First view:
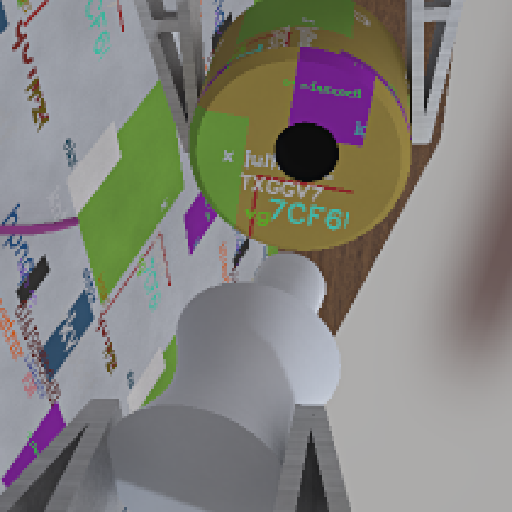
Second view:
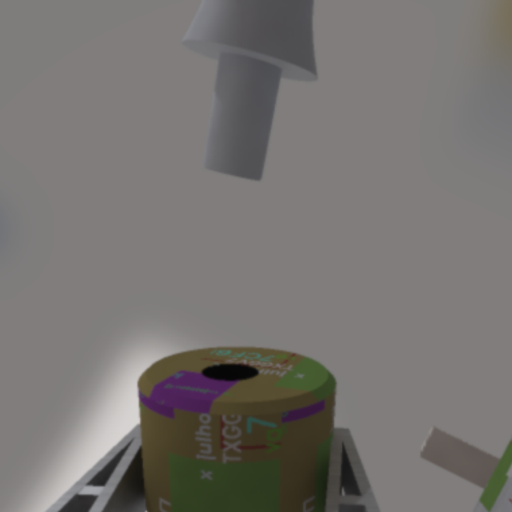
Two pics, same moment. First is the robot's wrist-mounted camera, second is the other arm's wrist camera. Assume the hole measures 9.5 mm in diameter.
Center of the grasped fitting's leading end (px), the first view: [291, 281]
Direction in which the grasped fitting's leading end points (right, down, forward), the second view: [-0.22, 0.90, 0.37]

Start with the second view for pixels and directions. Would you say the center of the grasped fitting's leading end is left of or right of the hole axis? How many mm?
0 mm
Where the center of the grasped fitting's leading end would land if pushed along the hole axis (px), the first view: [306, 164]
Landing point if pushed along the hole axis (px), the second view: [233, 368]
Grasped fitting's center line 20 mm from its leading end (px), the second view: [258, 20]
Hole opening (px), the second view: [230, 371]
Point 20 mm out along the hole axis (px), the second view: [229, 247]
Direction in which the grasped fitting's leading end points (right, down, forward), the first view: [0.23, -0.59, 0.77]
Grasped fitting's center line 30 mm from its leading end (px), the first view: [215, 444]
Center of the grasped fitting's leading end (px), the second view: [232, 174]
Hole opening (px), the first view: [306, 152]
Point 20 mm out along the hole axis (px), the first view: [297, 224]
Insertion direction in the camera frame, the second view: [-0.03, 0.94, 0.35]

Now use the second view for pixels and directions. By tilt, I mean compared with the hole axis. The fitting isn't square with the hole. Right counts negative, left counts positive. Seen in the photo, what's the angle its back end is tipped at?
-10°

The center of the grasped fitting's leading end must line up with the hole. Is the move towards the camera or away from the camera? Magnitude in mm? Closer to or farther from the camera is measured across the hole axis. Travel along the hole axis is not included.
Towards, 2 mm

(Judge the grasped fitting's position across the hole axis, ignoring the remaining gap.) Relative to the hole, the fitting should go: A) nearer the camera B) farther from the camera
A
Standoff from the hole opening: 30 mm

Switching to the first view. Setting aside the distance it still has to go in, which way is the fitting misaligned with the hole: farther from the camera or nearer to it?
Farther

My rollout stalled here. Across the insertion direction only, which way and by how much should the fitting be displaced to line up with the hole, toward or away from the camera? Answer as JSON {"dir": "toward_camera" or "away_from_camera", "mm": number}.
{"dir": "toward_camera", "mm": 2}
